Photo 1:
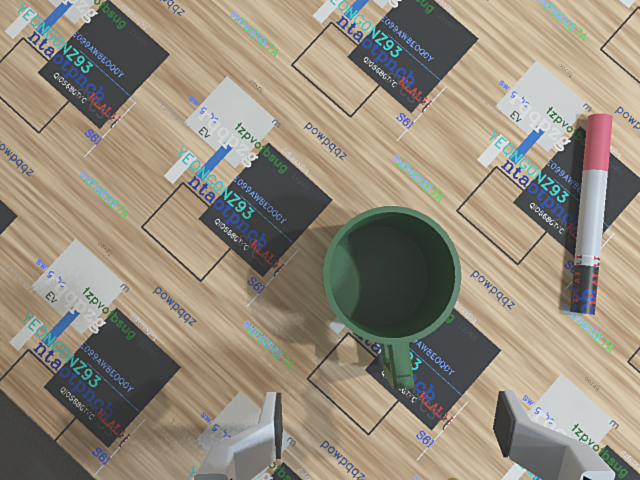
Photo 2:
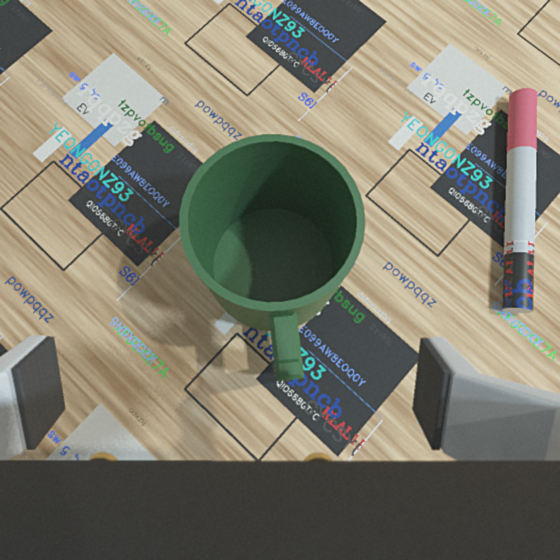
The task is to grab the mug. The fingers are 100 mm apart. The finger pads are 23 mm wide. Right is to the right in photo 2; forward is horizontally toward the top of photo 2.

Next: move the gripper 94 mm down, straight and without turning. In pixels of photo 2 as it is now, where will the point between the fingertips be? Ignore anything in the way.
[253, 374]

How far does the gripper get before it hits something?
All the way
